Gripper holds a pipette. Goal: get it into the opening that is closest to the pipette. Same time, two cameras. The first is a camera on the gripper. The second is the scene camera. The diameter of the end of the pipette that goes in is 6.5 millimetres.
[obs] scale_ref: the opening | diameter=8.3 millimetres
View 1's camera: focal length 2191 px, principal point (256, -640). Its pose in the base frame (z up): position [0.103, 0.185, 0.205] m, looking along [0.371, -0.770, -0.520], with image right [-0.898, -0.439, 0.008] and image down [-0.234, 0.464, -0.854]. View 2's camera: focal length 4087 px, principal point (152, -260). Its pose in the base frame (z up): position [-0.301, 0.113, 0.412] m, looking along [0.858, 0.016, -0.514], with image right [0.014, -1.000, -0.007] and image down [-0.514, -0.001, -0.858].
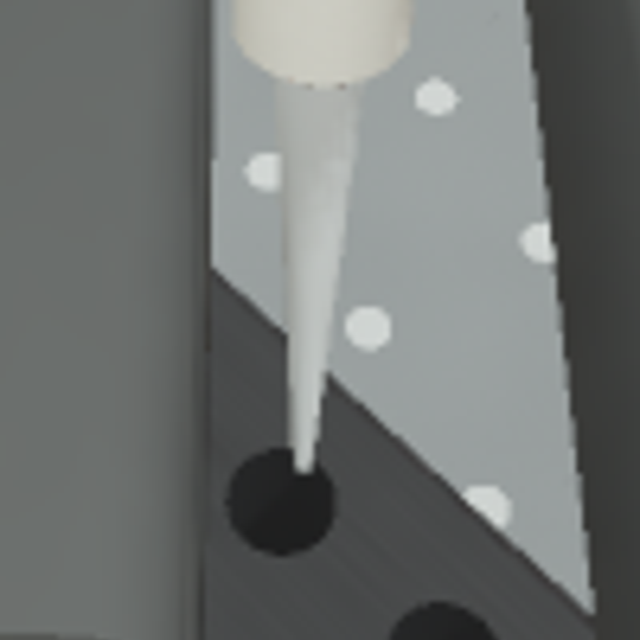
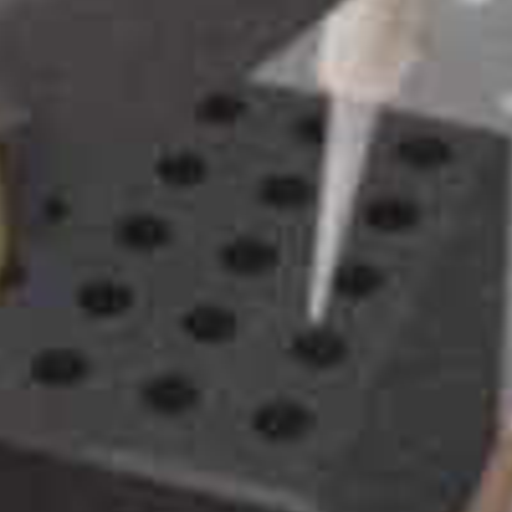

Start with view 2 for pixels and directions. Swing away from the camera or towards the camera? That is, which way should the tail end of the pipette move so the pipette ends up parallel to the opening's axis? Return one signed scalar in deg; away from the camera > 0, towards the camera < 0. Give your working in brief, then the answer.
If it were straight, the pipette would be seen about 51° from end-on
It's seen about 55° from end-on
Its tail end leans 55 - 51 = 4° away from the camera, so its tip points towards the camera
=> -4
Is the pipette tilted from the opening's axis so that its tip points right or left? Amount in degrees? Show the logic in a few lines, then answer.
Tip at (315, 317)
30 mm back along its center line: (349, 135)
If it were straight, that would be at (318, 140)
The difference has a component of 31.0 px right
At about 7.49 px/mm, that's 31.0 / 7.49 = 4.1 mm
Its tail end leans asin(4.1 / 30) = 8° that way, so its tip points left
=> left, 8 deg
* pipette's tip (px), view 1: (302, 463)
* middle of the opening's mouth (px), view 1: (281, 500)
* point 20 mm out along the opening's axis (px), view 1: (285, 333)
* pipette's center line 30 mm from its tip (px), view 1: (316, 136)
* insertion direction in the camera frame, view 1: [-0.01, 0.85, 0.52]
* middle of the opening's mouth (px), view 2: (320, 349)
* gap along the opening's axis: 7.3 mm
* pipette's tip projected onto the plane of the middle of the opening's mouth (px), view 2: (314, 358)
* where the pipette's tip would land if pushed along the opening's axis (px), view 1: (300, 521)
